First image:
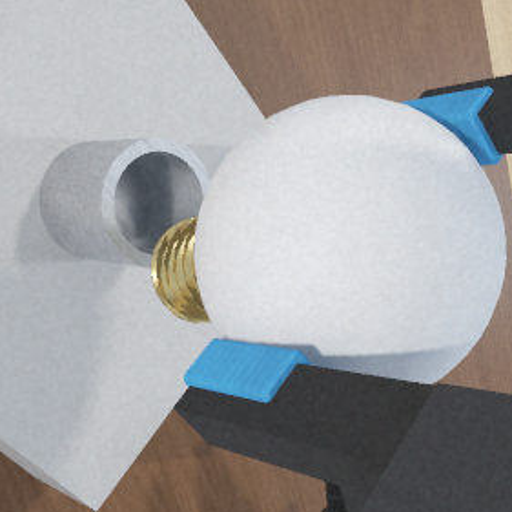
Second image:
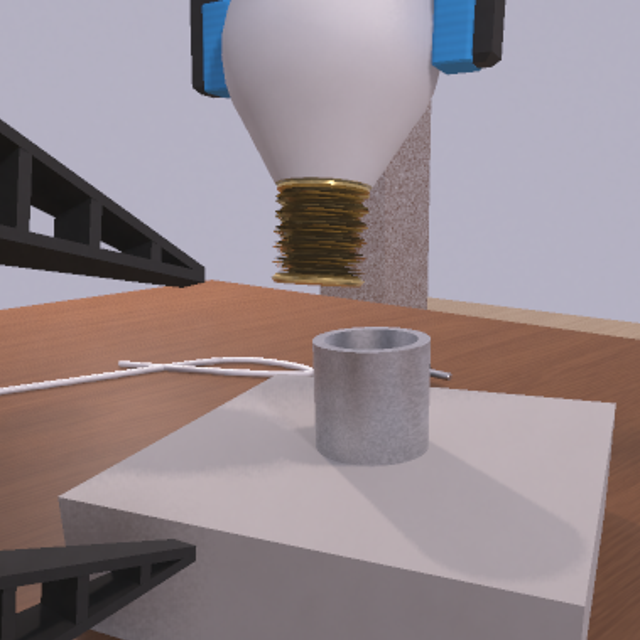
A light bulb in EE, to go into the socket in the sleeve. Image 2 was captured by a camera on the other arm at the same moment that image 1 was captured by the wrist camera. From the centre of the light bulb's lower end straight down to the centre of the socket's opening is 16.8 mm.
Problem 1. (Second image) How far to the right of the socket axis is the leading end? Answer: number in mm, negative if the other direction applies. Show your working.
Leading end at (317, 284), socket at (370, 338)
Gap along the axis ≈ 16.8 mm
Pushed straight in, it lands at (319, 344)
Its miss has a component of 51.9 px to the left
Scale that way ≈ 3.55 px/mm
Offset = 51.9 / 3.55 = 14.6 mm
=> -14.6
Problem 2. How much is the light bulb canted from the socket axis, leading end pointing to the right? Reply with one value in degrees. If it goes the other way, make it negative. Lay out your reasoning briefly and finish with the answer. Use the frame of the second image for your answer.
Leading end at (317, 284)
50 mm back along its center line: (329, 92)
If it were straight, that would be at (311, 85)
The difference has a component of 16.6 px to the right
At about 3.9 px/mm, that's 16.6 / 3.9 = 4.3 mm
Its tail end leans asin(4.3 / 50) = 5° that way, so its leading end points to the left
=> -5
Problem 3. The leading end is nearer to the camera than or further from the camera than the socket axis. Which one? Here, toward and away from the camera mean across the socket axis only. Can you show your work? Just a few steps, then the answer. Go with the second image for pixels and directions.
The second image: leading end at (317, 284), socket at (370, 338)
The first image: leading end at (197, 270), socket at (160, 203)
Let g be the gap along the axis, d the offset away from the second image's camera, and s the offset to the right in the second image
s ≈ -14.6 mm
In the second image it looks 15.1 mm out along the axis: 0.98 g + 0.22 d + 0.01 s = 15.1
In the first image it looks 9.1 mm out along the axis: 0.55 g - 0.78 d + 0.3 s = 9.1
Solving: g = 16.8 mm, d = -5.4 mm
=> nearer
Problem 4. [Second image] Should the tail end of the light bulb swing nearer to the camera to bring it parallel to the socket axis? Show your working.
If it were straight, the light bulb would be seen about 82° from end-on
It's seen about 92° from end-on
Its tail end leans 92 - 82 = 10° further from the camera, so its leading end points nearer to the camera
=> yes
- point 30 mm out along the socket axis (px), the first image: (234, 206)
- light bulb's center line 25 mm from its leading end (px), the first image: (252, 263)
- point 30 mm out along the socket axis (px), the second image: (370, 231)
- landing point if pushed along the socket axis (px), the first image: (158, 264)
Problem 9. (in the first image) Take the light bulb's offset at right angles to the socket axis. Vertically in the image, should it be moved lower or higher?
Higher
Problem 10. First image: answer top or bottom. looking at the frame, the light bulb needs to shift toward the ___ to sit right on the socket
top
